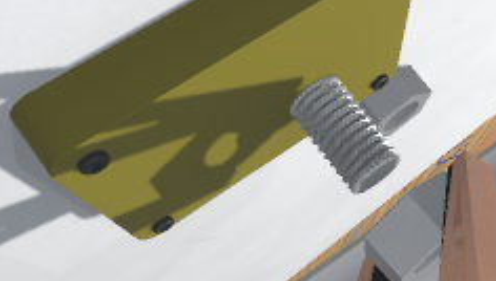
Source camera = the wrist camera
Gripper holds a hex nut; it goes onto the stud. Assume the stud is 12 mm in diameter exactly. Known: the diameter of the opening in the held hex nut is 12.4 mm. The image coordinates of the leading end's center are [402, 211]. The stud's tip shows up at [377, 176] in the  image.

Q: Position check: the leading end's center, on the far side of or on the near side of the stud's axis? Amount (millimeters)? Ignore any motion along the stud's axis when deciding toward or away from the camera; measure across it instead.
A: Near side, 1 mm
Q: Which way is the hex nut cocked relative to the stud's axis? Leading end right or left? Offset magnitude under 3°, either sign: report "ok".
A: Left
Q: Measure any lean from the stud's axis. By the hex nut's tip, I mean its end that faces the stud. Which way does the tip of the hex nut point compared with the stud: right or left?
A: Left
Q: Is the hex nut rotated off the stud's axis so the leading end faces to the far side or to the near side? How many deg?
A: Far side, 3°
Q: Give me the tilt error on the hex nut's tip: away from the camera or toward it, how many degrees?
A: Away from the camera, 3°
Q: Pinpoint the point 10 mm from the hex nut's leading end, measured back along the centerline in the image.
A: [438, 250]
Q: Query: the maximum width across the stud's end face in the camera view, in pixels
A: 60 px
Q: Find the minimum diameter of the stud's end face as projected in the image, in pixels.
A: 12 px
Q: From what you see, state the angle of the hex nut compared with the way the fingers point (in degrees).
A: 56°
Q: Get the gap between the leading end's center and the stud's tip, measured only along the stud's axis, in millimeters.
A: 8 mm
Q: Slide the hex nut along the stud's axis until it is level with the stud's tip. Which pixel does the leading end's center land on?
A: [375, 177]
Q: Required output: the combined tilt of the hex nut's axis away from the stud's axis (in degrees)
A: 5°
